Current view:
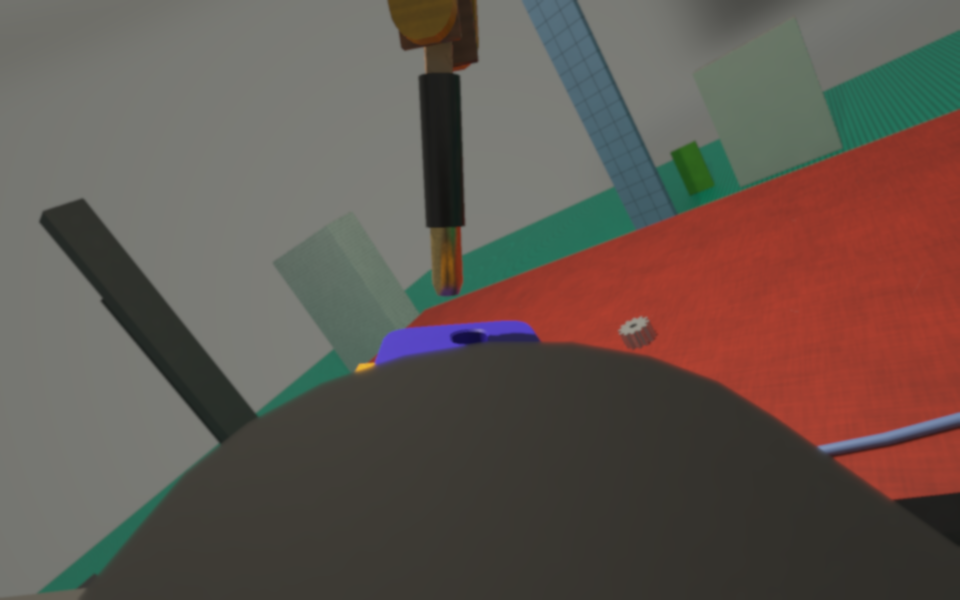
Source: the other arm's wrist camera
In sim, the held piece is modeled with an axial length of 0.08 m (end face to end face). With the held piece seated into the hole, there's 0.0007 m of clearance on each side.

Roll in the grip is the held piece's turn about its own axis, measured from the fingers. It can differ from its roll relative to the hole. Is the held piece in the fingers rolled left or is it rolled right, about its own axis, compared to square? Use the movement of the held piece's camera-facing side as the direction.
Right
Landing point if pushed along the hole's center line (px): (451, 337)
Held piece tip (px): (448, 292)
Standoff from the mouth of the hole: 1.06 cm
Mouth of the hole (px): (469, 336)
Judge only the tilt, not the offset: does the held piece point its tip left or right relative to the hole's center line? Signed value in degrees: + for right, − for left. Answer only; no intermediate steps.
-2
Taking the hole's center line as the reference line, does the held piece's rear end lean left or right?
Right
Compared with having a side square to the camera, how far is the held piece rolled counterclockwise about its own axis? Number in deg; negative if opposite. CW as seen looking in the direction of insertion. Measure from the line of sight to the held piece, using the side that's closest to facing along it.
1
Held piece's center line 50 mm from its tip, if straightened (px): (431, 58)
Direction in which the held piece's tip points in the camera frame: [0.03, 0.98, 0.22]
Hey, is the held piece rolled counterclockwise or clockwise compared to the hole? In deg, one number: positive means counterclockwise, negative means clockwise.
0
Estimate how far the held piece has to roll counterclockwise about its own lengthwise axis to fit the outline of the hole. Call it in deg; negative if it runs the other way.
0
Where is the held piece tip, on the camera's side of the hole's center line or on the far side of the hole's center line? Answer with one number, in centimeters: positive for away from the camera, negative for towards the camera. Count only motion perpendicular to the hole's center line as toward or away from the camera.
0.04
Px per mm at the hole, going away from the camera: 1.2
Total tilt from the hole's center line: 2°
